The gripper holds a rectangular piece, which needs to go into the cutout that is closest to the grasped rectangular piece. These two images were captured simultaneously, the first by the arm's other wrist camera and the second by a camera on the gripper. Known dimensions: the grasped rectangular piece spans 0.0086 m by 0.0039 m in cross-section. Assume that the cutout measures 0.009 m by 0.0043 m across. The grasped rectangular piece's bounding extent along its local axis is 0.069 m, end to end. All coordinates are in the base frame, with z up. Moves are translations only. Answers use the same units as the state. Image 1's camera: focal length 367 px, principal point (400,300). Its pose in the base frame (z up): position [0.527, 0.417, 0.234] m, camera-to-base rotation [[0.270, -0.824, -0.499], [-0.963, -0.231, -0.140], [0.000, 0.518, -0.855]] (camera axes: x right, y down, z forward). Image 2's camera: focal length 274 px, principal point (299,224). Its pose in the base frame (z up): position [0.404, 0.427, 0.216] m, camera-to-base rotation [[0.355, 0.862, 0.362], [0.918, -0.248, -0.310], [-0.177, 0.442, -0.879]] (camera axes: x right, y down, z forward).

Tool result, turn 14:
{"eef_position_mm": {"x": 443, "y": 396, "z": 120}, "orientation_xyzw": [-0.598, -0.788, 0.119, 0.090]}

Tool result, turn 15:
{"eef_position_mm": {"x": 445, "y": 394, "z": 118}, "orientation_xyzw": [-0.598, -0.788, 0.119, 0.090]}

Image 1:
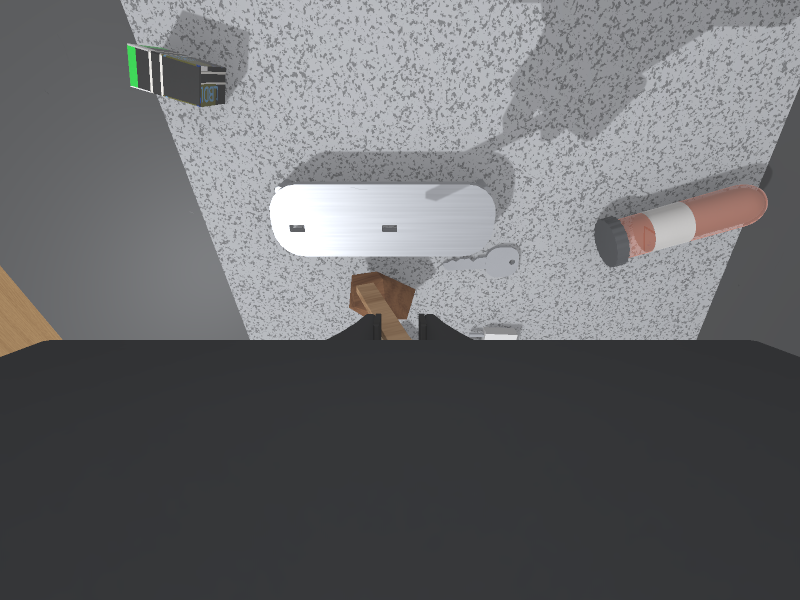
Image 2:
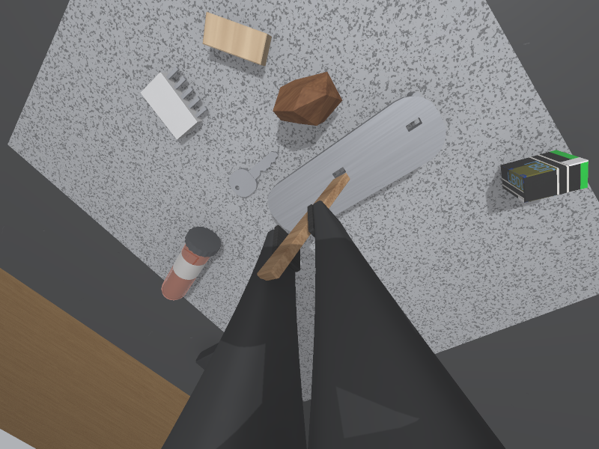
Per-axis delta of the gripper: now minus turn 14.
{"x": 2, "y": -2, "z": -2}

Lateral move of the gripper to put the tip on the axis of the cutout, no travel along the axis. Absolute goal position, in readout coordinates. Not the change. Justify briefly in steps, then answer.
Now at {"x": 445, "y": 394, "z": 118}
Move by {"x": 11, "y": -8, "z": 0}
x: 445 + 11 = 456
y: 394 - 8 = 386
z: 118 + 0 = 118
Answer: {"x": 456, "y": 386, "z": 118}

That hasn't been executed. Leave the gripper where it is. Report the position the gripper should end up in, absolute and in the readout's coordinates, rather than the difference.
{"x": 445, "y": 394, "z": 118}
